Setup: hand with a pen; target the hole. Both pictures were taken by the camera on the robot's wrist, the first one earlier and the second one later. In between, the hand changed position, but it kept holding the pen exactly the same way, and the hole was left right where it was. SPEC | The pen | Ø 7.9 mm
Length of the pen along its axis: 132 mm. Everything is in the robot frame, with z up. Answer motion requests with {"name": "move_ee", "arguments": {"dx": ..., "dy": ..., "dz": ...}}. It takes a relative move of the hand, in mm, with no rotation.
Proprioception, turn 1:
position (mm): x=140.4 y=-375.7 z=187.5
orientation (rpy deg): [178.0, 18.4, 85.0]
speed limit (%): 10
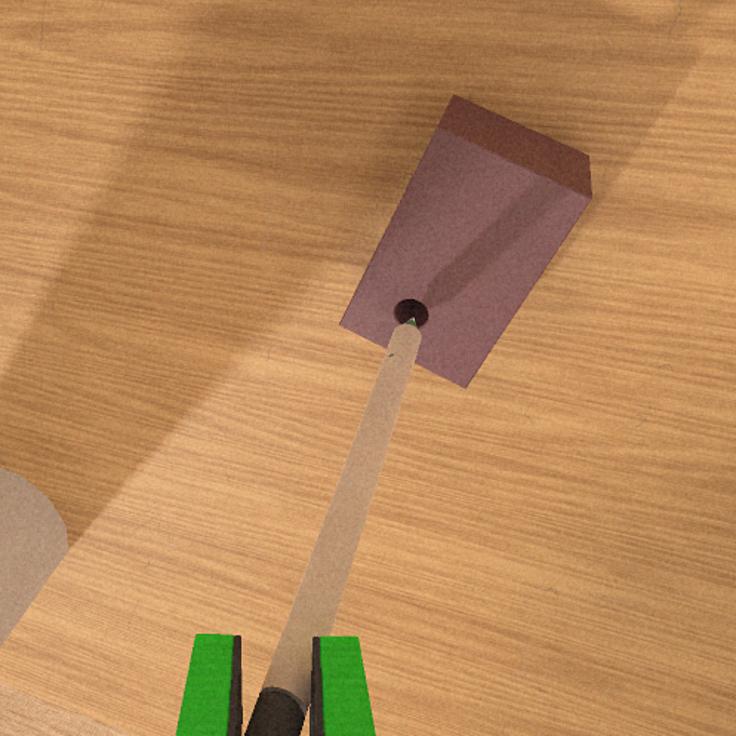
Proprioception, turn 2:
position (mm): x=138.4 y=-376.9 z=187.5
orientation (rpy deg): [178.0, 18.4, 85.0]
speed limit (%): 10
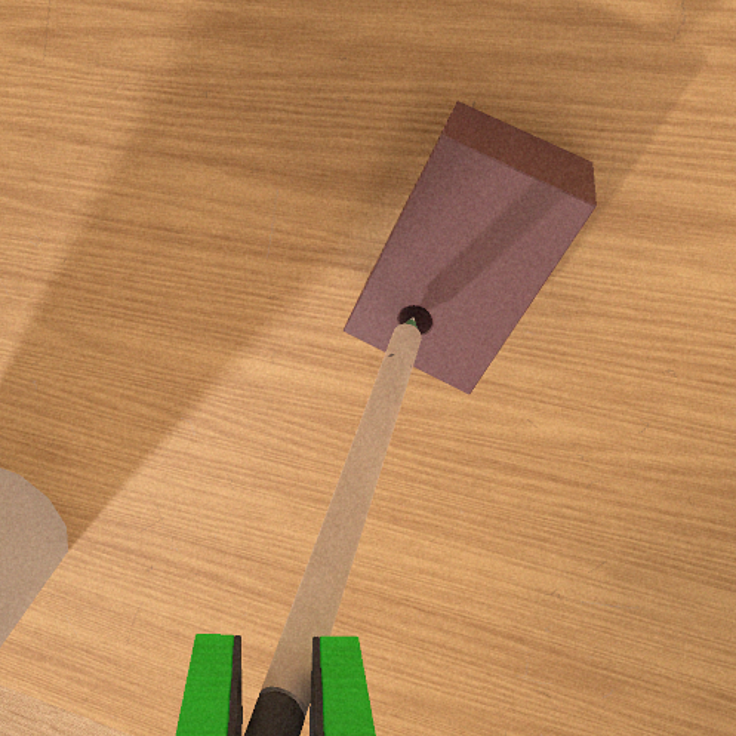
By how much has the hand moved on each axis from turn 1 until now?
x=-2.0 y=-1.2 z=0.0
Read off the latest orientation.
[178.0, 18.4, 85.0]
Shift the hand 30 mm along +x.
{"name": "move_ee", "arguments": {"dx": 30.0, "dy": 0.0, "dz": 0.0}}
